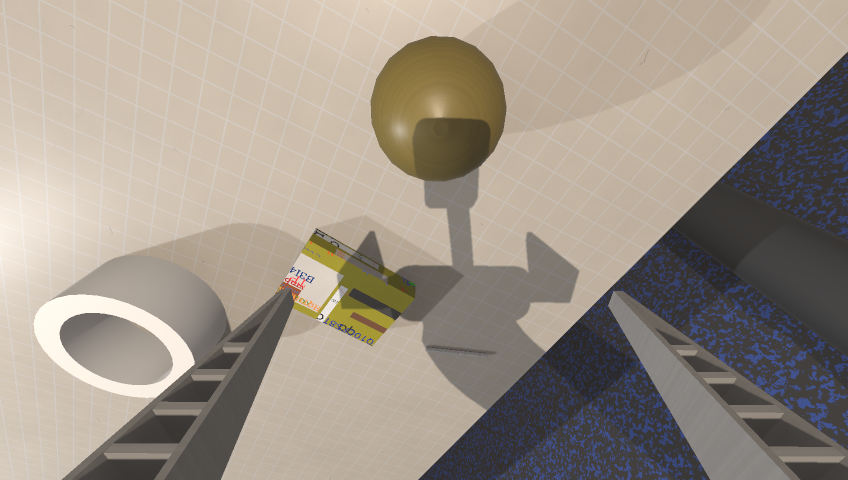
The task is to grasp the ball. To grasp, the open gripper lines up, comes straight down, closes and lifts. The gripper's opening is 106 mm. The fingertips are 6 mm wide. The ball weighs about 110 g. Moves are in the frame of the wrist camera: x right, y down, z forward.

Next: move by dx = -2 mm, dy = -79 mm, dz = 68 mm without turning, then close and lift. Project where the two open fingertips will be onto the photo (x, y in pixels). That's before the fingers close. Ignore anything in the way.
[337, 126] and [536, 127]

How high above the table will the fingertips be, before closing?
36 mm

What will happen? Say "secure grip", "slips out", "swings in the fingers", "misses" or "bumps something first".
secure grip

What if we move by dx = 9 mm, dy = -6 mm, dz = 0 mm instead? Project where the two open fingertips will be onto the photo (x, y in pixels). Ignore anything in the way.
[319, 278] and [637, 281]

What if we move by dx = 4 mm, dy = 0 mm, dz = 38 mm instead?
[334, 281] and [571, 283]
